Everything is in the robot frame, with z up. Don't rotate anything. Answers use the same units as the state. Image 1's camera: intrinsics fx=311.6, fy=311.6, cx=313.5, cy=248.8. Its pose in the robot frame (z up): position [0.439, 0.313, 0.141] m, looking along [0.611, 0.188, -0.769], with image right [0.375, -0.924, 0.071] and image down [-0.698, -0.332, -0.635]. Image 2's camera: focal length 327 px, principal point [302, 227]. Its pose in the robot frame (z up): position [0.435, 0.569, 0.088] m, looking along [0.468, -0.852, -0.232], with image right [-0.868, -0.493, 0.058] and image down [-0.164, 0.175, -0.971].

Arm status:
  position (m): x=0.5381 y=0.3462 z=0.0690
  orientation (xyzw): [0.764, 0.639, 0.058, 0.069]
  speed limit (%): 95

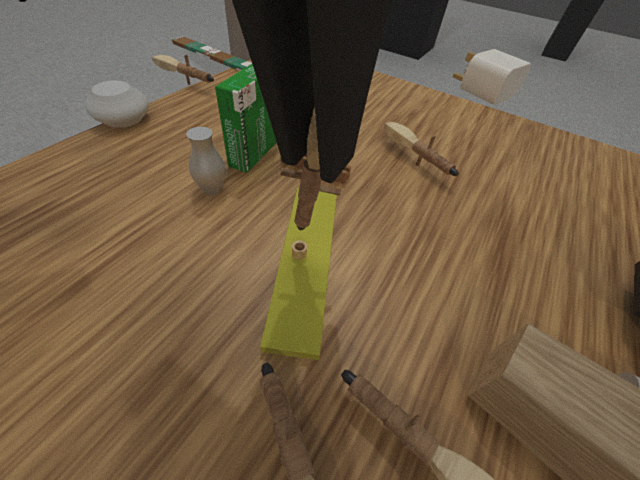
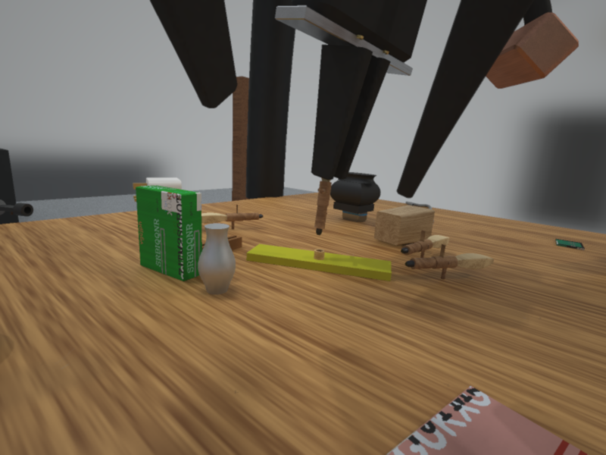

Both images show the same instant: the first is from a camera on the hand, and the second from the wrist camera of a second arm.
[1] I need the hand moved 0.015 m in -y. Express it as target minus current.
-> x=0.0000 y=-0.0150 z=0.0000
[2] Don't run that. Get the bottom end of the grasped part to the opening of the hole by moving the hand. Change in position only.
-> x=-0.0015 y=-0.0006 z=-0.0121
